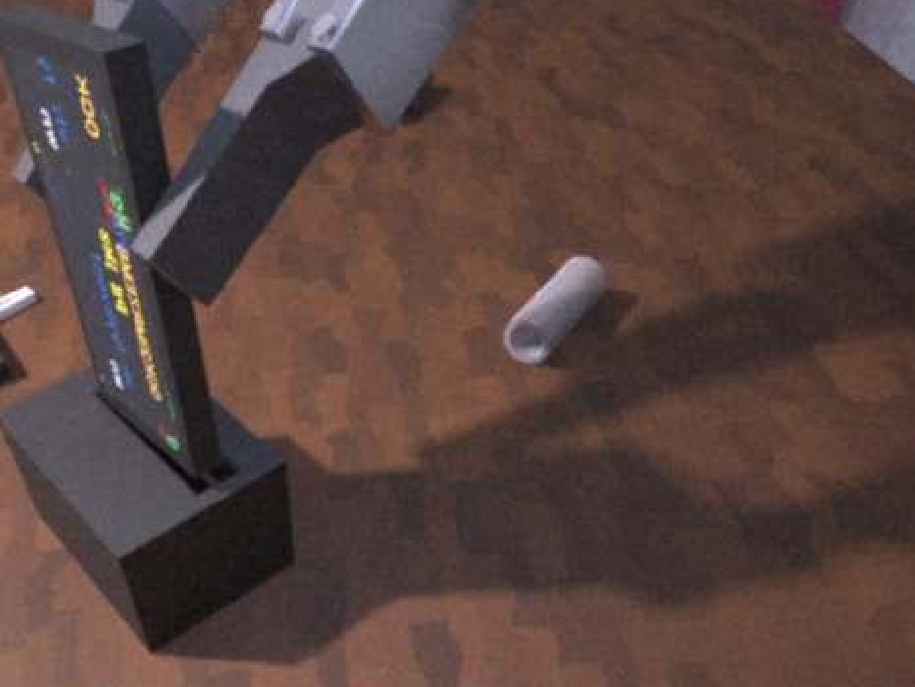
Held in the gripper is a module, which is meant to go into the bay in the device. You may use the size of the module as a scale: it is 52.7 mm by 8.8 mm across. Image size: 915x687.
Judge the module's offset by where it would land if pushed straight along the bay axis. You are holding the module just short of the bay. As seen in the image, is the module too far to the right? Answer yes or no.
No
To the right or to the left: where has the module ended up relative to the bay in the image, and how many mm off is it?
To the left, 0.9 mm
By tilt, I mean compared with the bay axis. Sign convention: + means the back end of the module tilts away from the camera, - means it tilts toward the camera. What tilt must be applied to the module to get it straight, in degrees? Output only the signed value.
-5.8
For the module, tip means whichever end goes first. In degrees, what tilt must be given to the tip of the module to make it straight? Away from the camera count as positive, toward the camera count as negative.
+5.8°
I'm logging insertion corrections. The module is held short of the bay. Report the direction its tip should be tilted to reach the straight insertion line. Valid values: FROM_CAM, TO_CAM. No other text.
FROM_CAM
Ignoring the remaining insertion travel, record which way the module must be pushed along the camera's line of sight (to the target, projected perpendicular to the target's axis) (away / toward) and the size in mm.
Away, 2.7 mm
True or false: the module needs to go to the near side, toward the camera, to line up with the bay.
False
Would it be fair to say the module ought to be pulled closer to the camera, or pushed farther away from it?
pushed
